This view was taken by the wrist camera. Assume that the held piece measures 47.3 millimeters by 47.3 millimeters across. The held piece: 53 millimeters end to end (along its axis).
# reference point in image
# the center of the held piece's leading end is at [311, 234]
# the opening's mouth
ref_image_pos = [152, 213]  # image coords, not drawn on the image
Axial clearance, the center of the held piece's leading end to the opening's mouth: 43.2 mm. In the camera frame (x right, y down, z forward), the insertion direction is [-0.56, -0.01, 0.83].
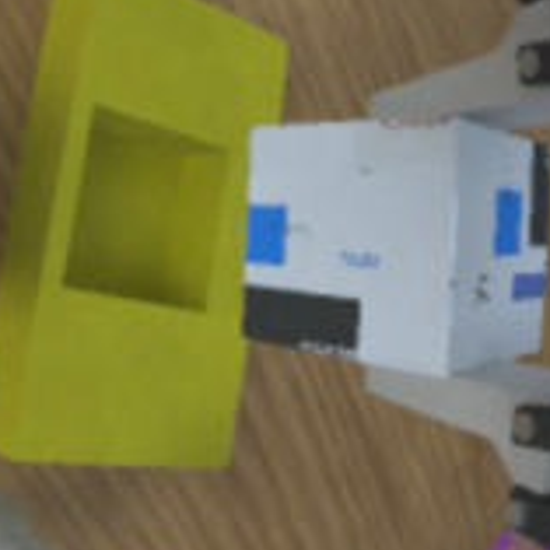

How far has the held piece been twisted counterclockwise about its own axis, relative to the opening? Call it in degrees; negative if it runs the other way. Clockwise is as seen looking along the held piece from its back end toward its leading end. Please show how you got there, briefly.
Across its leading end, its midline runs from [305, 330] to [315, 138]
Matched to the opening, that would run from [295, 330] to [326, 141]
So it's rolled about 10° counterclockwise
So: 10
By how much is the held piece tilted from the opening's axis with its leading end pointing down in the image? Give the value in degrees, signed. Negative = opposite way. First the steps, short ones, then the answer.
Leading end at [311, 234]
50 mm back along its center line: [495, 247]
If it were straight, that would be at [490, 235]
The difference has a component of 13.0 px down in the image
At about 4.9 px/mm, that's 13.0 / 4.9 = 2.7 mm
Its back end leans asin(2.7 / 50) = 3° that way, so its leading end points up in the image
So: -3
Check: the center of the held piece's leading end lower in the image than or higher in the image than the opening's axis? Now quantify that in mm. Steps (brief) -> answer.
Leading end at [311, 234], opening at [152, 213]
Gap along the axis ≈ 43.2 mm
Pushed straight in, it lands at [200, 234]
Its miss has a component of 22.1 px down in the image
Scale that way ≈ 3.56 px/mm
Offset = 22.1 / 3.56 = 6.2 mm
So: lower, 6.2 mm
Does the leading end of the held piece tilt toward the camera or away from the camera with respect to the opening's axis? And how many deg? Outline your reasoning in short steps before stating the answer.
Leading end at [311, 234]
50 mm back along its center line: [495, 247]
If it were straight, that would be at [490, 235]
The difference has a component of 6.2 px away from the camera
At about 2.28 px/mm, that's 6.2 / 2.28 = 2.7 mm
Its back end leans asin(2.7 / 50) = 3° that way, so its leading end points toward the camera
So: toward, 3 deg
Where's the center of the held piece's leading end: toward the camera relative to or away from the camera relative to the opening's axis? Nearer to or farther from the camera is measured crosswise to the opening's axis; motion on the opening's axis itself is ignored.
away
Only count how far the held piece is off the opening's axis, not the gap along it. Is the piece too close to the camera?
No.
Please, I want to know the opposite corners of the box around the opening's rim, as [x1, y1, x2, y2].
[61, 102, 230, 313]
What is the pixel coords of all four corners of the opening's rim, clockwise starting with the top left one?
[93, 102], [230, 150], [206, 313], [61, 286]
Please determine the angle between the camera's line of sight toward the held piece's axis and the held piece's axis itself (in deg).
51 deg
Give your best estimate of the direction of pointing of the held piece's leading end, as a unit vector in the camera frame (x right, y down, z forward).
[-0.60, -0.06, 0.80]
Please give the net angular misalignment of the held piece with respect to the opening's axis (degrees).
4 deg
